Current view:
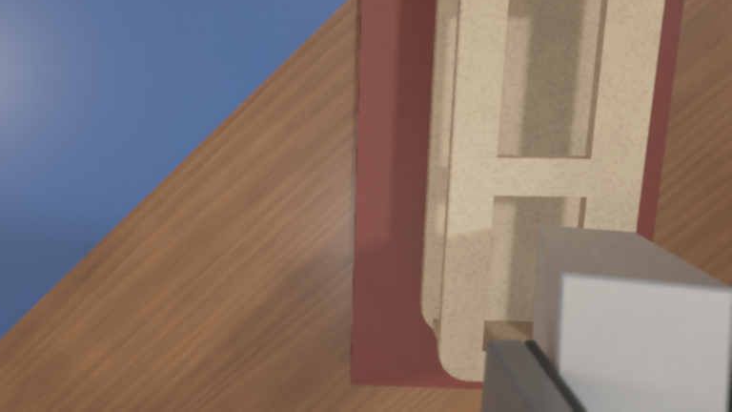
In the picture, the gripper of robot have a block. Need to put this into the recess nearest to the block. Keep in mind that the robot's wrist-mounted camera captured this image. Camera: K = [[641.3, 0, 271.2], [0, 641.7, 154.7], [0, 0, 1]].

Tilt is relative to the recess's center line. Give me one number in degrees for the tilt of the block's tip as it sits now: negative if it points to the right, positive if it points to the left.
-17°
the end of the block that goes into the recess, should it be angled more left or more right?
left
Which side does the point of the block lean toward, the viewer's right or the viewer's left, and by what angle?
The viewer's right, 17°
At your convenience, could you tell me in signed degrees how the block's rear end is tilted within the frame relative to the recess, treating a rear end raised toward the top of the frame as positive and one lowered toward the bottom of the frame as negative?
+12°
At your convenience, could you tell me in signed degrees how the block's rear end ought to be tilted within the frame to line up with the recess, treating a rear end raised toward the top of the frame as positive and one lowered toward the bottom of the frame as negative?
-12°
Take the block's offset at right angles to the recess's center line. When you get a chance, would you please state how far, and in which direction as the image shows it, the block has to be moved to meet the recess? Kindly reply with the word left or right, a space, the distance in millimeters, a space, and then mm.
left 3.2 mm
